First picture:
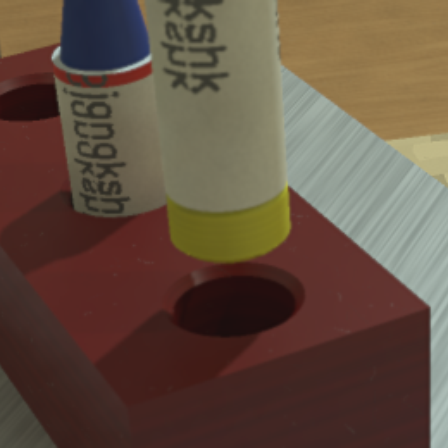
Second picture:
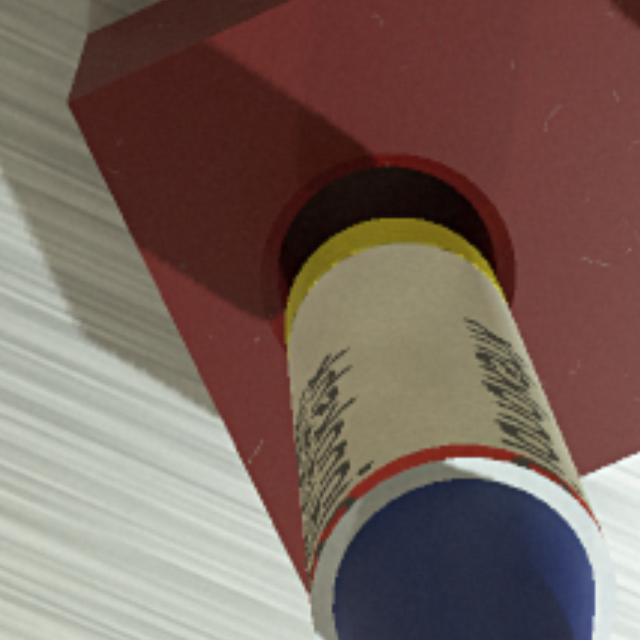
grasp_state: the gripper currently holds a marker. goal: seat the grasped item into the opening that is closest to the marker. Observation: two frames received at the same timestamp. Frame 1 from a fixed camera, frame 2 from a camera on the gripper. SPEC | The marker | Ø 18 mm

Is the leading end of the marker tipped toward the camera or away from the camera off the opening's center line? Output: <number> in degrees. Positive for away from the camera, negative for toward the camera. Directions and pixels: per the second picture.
-0.1

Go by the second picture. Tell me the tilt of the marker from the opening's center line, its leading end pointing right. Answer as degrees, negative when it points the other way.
0.1

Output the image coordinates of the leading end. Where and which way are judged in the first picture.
[230, 235]

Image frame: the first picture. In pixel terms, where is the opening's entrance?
[233, 298]

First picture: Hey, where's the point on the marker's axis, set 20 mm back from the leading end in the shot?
[220, 111]

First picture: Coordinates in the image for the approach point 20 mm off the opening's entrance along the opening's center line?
[223, 181]

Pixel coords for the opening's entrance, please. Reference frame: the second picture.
[388, 277]

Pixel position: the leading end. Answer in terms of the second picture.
[394, 320]

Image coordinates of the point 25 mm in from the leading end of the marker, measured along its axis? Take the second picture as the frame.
[420, 424]

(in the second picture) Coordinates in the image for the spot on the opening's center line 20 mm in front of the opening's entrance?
[406, 348]

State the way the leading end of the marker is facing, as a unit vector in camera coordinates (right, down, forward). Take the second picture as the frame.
[0.00, -0.26, 0.96]

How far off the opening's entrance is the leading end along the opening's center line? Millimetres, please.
11.1 mm

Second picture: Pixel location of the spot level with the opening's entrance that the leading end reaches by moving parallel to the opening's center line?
[384, 282]

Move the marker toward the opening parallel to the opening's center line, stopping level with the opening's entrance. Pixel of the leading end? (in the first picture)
[236, 299]
